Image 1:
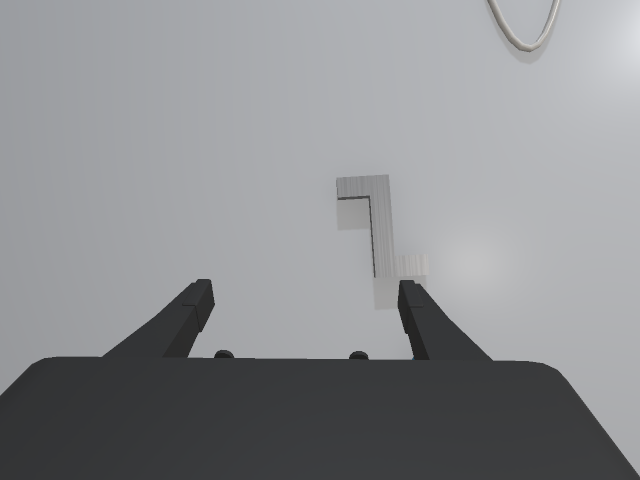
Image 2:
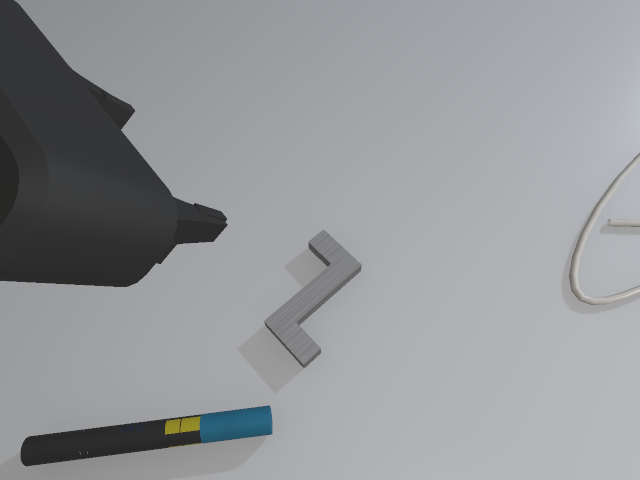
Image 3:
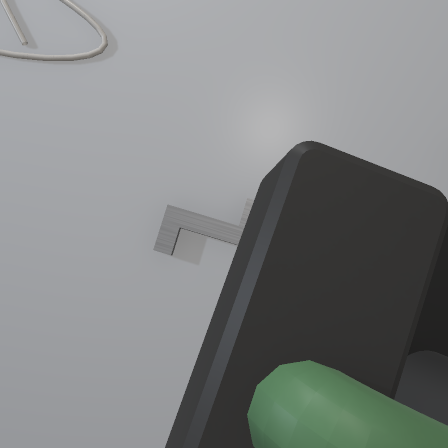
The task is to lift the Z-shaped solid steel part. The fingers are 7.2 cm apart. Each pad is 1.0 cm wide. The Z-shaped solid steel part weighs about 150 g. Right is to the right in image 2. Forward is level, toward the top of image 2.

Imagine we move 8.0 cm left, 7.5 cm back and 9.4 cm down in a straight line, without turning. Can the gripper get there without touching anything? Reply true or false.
true
